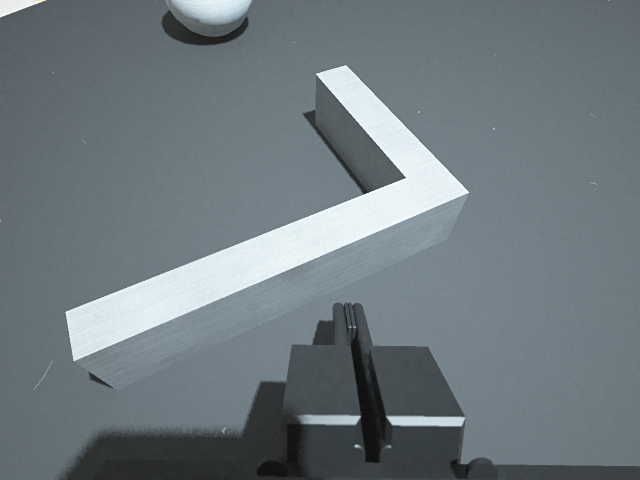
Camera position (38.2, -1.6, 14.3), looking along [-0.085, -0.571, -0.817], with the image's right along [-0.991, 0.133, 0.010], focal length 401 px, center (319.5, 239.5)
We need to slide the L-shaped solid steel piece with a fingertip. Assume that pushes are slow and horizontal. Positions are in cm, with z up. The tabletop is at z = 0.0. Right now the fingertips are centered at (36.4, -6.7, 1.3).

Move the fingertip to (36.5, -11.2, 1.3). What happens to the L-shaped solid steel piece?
It slides along with almost no turn.

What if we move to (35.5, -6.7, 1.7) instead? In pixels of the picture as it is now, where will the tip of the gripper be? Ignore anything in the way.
(375, 325)

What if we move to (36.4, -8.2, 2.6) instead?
(341, 275)

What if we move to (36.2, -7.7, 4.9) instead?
(357, 249)

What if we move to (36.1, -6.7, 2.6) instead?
(359, 316)

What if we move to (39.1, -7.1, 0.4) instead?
(270, 340)

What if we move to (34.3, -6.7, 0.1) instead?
(401, 338)
